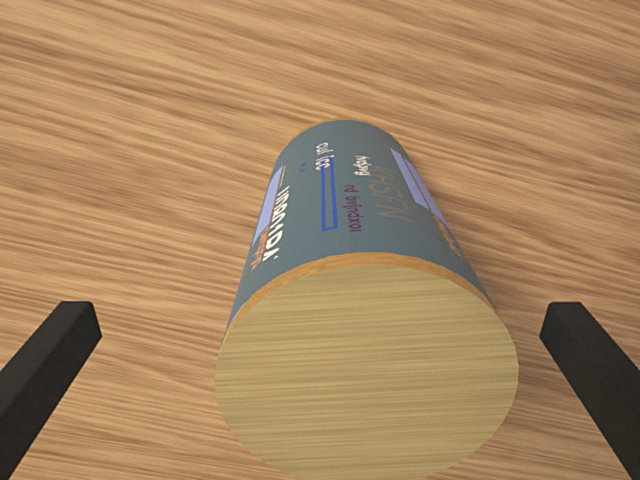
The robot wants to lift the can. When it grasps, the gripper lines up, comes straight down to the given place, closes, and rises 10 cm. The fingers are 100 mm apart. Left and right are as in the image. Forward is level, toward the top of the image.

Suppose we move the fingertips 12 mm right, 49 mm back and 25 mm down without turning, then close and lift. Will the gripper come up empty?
Yes.
